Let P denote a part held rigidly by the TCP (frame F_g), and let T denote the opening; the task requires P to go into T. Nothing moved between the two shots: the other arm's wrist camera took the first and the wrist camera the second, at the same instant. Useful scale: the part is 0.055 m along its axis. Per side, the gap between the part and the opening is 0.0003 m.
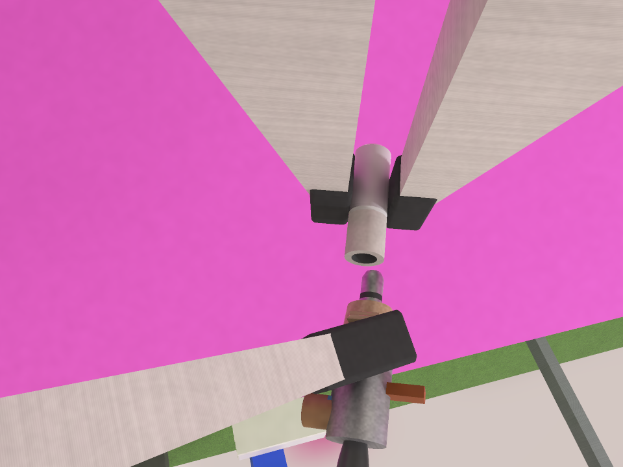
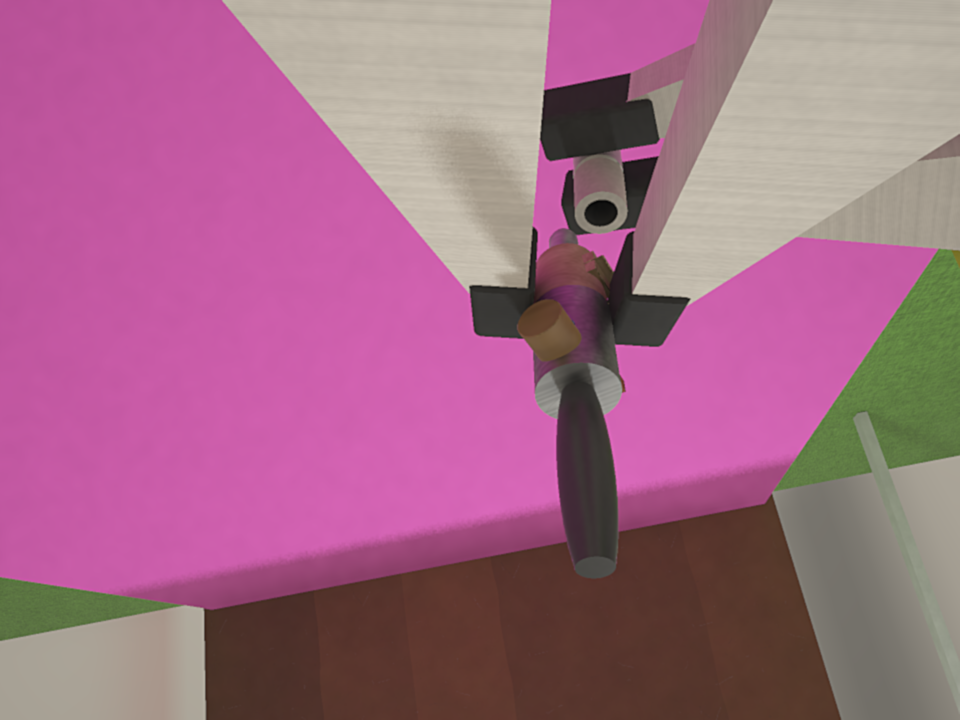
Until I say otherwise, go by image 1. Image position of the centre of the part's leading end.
[373, 273]

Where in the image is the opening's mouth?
[364, 258]

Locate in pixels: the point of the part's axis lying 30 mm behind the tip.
[356, 433]

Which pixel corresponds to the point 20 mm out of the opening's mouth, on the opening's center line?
[355, 366]

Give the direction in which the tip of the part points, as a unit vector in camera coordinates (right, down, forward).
[0.15, -0.87, 0.47]

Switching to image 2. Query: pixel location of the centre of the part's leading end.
[562, 236]

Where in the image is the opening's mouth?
[601, 213]

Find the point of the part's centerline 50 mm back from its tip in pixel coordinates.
[591, 527]

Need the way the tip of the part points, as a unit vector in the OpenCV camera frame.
[0.02, -0.70, 0.71]

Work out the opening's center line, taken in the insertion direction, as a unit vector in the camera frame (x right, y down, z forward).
[0.06, -0.73, 0.68]

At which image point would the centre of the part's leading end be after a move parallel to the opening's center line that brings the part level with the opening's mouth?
[562, 235]

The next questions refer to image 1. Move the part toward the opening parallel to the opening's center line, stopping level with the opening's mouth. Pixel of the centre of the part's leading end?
[373, 272]

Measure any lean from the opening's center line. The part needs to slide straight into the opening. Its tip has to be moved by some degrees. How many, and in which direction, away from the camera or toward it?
3 degrees, toward the camera.

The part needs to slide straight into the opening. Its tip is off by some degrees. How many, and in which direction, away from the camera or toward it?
3 degrees, away from the camera.

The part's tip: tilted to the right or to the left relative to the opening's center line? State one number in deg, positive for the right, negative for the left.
+2

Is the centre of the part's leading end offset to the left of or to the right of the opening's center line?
Right

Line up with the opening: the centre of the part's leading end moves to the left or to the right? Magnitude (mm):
Left, 2 mm

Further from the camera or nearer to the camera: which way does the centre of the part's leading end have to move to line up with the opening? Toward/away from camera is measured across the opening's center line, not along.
Nearer

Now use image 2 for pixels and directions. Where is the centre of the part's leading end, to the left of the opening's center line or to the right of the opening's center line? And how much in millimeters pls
Left, 6 mm

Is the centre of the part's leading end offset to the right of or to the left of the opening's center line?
Left
